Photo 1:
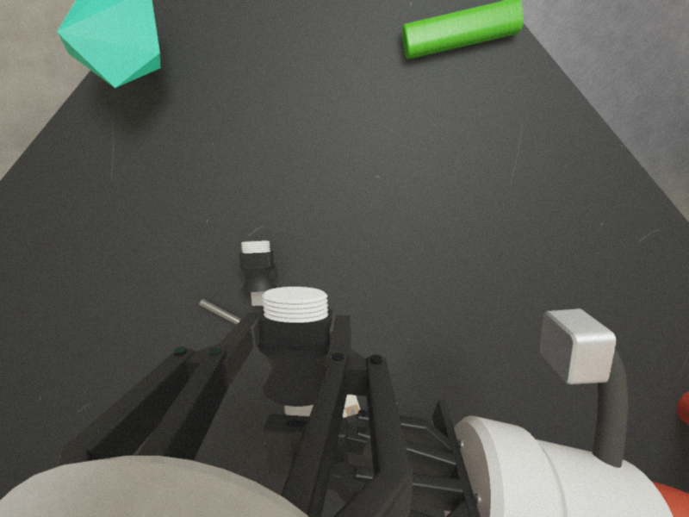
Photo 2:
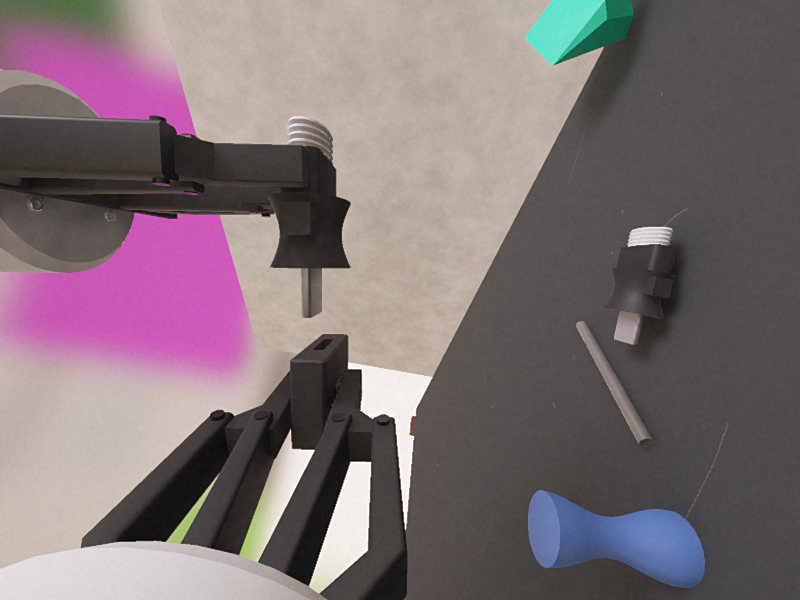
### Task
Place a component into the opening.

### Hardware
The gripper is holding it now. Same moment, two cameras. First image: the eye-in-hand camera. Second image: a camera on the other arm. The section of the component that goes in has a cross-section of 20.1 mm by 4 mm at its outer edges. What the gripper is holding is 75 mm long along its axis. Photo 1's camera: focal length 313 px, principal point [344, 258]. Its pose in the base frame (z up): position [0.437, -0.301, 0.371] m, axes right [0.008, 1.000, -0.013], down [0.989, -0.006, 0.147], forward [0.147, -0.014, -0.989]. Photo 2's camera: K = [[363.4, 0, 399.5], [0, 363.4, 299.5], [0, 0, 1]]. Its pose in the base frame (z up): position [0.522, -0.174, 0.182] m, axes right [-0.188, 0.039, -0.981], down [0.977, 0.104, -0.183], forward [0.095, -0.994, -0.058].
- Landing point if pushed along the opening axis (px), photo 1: [303, 430]
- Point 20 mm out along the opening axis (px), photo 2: [323, 297]
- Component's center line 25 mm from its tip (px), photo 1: [300, 376]
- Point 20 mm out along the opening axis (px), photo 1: [301, 396]
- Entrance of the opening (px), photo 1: [303, 424]
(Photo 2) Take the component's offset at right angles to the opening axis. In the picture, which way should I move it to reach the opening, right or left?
right
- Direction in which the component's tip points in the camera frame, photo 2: [-0.01, 0.99, 0.10]
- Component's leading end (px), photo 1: [302, 413]
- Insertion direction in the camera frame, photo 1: [0.01, 0.95, 0.32]
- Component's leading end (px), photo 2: [312, 314]
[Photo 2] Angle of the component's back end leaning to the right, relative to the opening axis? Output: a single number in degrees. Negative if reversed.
0
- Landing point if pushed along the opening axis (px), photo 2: [312, 344]
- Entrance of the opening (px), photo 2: [324, 344]
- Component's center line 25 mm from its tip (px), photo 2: [311, 255]
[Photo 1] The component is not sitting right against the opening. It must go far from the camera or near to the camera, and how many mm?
Far from the camera, by 5 mm.
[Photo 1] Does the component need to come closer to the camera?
No.
